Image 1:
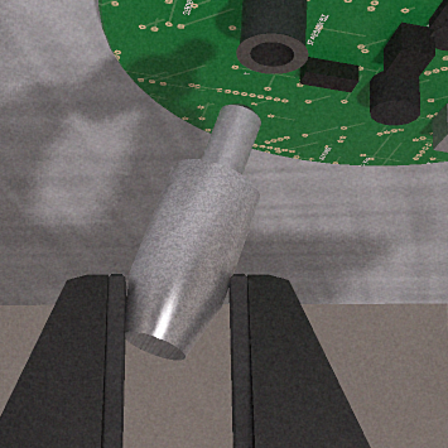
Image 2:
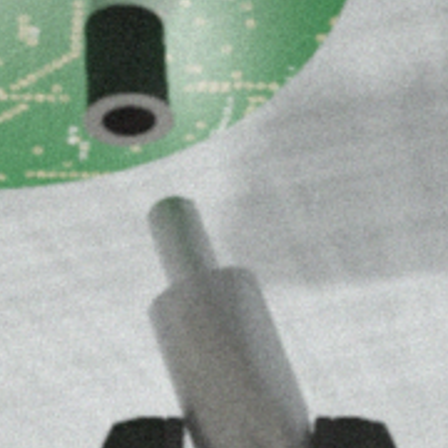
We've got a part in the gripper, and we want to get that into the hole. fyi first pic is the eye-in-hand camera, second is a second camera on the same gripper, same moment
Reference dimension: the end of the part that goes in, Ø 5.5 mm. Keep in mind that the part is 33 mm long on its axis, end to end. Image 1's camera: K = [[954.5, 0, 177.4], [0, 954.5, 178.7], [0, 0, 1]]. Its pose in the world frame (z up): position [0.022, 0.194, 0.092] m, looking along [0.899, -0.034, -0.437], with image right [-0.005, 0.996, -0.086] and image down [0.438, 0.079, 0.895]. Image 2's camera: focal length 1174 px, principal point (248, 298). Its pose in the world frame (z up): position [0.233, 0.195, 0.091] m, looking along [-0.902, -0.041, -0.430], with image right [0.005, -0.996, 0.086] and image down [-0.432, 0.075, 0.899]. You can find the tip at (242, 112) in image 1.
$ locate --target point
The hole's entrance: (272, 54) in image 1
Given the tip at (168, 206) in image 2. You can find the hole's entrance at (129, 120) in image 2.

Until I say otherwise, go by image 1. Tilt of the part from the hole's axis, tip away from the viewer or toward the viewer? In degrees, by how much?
1 degree away
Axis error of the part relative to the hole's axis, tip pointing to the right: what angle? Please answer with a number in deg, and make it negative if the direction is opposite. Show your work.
Tip at (242, 112)
30 mm back along its center line: (162, 324)
If it were straight, that would be at (227, 338)
The difference has a component of 65.8 px to the left
At about 8.71 px/mm, that's 65.8 / 8.71 = 7.6 mm
Its back end leans asin(7.6 / 30) = 15° that way, so its tip points to the right
Answer: 15
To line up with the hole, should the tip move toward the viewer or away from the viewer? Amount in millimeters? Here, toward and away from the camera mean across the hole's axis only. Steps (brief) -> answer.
Image 1: tip at (242, 112), hole at (272, 54)
Image 2: tip at (168, 206), hole at (129, 120)
Let g be the gap along the axis, d the offset away from image 1's camera, and s the offset to the right in image 1
s ≈ -3.4 mm
In image 1 it looks 7.5 mm out along the axis: 0.83 g + 0.56 d + 0.01 s = 7.5
In image 2 it looks 8.8 mm out along the axis: 0.82 g - 0.56 d + 0.06 s = 8.8
Solving: g = 10.0 mm, d = -1.4 mm
Answer: 1.4 mm away
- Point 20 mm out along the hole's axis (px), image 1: (265, 188)
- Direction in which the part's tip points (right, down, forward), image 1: [0.33, -0.84, 0.42]
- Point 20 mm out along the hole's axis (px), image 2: (137, 291)
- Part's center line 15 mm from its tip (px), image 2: (215, 332)
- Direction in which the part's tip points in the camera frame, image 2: [-0.33, -0.85, 0.40]
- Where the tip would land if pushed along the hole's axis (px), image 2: (162, 125)
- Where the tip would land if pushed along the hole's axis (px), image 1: (246, 47)
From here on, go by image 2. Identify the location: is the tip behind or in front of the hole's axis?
Behind
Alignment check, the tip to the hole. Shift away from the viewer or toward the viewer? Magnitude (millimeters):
1.1 mm toward
